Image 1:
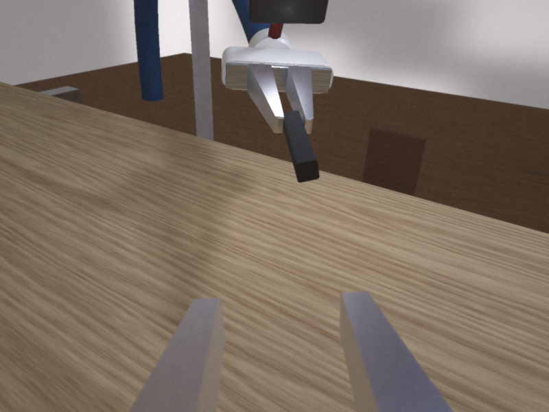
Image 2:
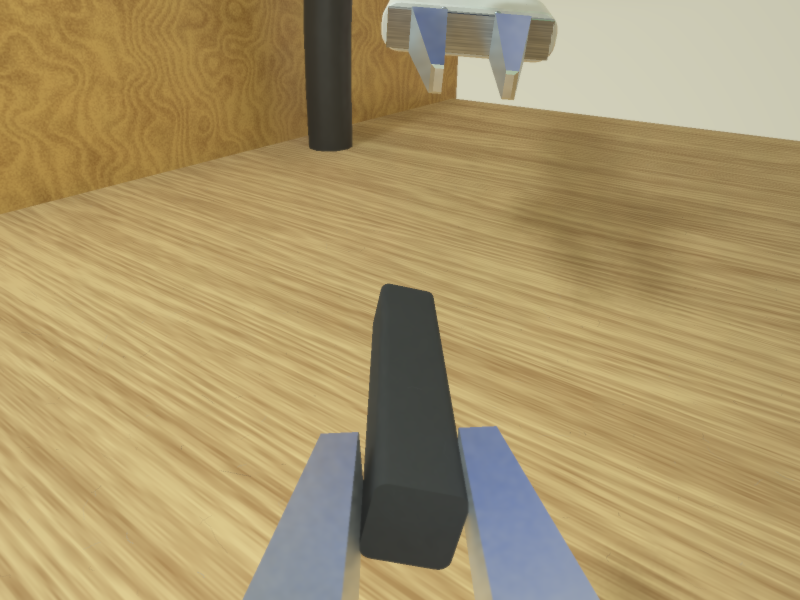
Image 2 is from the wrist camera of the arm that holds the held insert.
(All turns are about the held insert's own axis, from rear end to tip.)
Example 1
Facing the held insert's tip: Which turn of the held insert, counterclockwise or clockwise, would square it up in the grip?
clockwise

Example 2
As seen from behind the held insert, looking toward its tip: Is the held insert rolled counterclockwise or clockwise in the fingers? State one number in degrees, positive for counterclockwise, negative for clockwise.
-15

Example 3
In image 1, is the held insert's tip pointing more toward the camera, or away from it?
toward

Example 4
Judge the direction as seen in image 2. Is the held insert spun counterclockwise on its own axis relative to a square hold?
no

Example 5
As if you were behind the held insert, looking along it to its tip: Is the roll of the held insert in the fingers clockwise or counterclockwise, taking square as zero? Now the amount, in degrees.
15° clockwise
